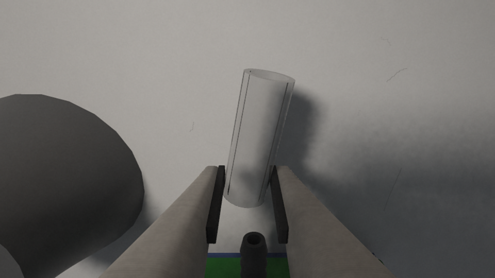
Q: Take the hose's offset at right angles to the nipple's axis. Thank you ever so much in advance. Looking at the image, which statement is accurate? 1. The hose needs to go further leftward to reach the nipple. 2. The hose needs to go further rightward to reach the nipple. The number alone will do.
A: 2

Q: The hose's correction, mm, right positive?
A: 3.3 mm

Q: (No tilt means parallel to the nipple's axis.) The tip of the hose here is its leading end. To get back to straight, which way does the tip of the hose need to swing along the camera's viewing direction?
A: Toward the camera

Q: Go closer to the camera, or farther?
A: Farther.

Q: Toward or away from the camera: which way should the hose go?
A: Away from the camera

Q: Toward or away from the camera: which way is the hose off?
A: Toward the camera

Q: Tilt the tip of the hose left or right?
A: Right

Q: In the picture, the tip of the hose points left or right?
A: left
